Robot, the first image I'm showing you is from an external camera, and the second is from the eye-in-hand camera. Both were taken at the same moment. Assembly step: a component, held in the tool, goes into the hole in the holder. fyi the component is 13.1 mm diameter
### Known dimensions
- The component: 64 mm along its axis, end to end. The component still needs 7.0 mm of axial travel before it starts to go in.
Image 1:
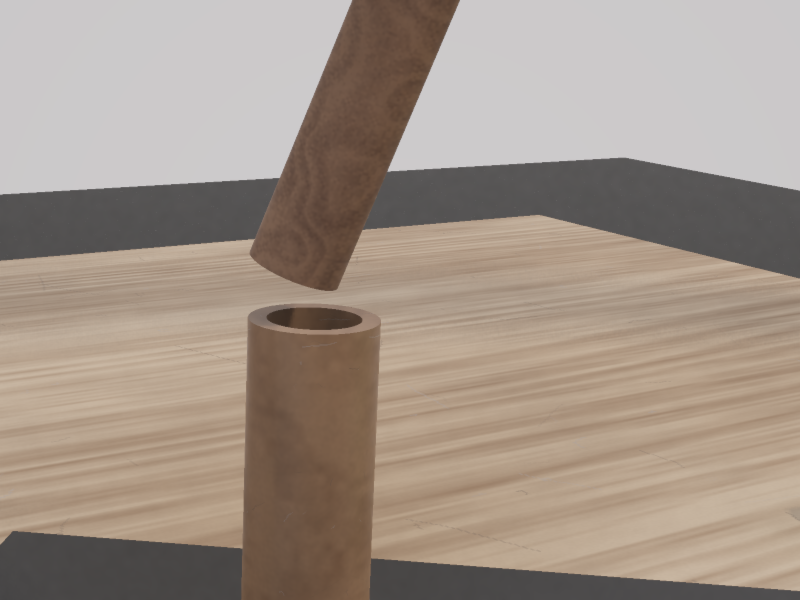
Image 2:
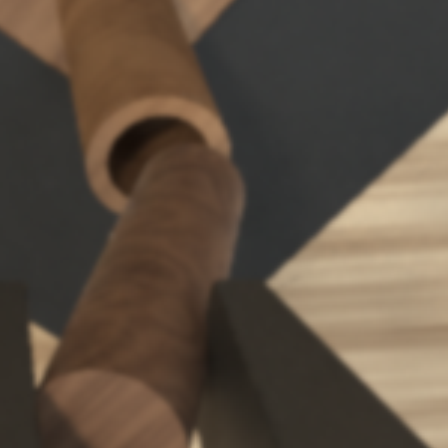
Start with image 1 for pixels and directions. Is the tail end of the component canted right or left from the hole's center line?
right
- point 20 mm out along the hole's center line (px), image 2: (182, 246)
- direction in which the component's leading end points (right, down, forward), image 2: [0.29, -0.30, 0.91]
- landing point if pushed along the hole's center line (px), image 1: (292, 319)
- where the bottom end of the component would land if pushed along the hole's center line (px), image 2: (181, 166)
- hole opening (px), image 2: (158, 160)
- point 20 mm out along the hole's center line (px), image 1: (319, 175)
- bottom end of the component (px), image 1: (293, 269)
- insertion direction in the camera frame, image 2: [0.01, -0.51, 0.86]
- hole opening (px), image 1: (314, 318)
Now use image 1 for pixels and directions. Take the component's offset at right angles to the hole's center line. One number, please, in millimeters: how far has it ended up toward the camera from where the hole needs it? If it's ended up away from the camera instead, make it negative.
+1 mm
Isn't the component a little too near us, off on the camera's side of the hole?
Yes
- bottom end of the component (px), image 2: (190, 193)
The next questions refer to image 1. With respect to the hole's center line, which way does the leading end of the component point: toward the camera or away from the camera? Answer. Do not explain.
away
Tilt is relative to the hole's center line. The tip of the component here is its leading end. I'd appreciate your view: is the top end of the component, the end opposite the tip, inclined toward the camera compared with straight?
Yes
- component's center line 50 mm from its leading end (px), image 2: (130, 367)
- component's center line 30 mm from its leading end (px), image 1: (378, 67)
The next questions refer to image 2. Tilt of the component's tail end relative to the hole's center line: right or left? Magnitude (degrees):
left, 11°
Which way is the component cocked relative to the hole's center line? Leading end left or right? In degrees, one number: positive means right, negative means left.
11
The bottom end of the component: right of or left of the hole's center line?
right
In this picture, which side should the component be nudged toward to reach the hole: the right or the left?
It should be nudged toward the left.
